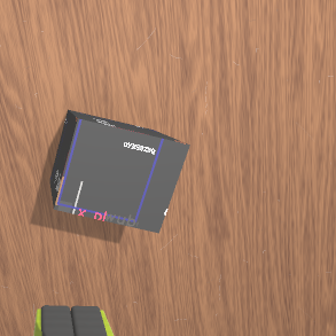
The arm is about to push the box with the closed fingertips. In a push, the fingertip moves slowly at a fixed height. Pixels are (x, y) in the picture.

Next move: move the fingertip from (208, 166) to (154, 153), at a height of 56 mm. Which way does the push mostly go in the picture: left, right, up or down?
left

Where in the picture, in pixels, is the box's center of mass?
(108, 165)

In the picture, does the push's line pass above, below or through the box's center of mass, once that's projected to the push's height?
Above it

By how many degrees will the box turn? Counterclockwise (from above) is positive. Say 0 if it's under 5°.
17
